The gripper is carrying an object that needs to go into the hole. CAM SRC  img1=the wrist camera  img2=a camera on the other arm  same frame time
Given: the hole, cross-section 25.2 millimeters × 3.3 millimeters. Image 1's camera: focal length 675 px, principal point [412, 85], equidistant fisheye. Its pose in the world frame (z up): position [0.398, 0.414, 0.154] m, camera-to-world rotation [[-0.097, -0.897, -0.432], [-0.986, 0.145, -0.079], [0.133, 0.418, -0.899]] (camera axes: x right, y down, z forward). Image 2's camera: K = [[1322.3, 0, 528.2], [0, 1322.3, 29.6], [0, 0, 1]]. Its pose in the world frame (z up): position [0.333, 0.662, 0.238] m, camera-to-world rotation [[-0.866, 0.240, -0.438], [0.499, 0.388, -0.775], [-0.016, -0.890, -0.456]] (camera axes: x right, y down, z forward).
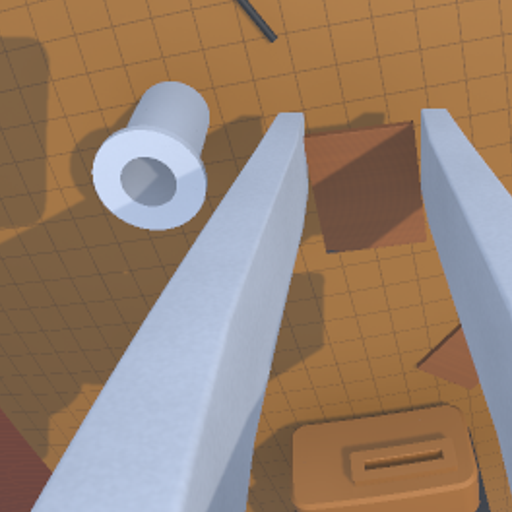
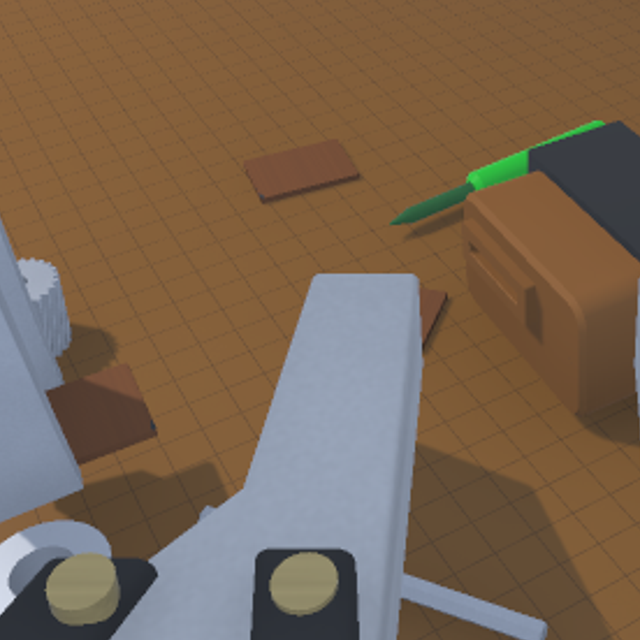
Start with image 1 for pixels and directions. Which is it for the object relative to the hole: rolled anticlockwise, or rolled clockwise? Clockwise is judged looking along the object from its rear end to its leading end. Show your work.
Across its leading end, its midline runs from [326, 251] to [426, 239]
Matched to the hole, that would run from [326, 252] to [426, 237]
So it's rolled about 3° clockwise
Final answer: Clockwise

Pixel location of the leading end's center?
[376, 245]

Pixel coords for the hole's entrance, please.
[403, 459]

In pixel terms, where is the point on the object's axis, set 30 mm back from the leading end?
[359, 137]

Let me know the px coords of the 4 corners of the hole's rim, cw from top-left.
[363, 461], [441, 449], [442, 457], [364, 469]

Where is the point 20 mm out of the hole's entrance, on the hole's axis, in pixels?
[396, 425]

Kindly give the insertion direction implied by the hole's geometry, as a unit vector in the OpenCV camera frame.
[0.10, 0.90, 0.43]

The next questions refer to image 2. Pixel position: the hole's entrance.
[492, 272]

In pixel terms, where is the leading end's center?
[142, 397]

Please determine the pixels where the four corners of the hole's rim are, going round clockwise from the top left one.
[469, 242], [516, 294], [516, 304], [469, 252]

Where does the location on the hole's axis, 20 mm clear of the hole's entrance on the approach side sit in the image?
[422, 298]

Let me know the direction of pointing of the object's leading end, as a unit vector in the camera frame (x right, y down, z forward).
[0.87, -0.24, 0.44]

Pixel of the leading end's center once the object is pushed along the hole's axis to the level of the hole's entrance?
[486, 272]

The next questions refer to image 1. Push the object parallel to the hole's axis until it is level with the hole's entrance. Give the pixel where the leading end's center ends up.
[413, 452]
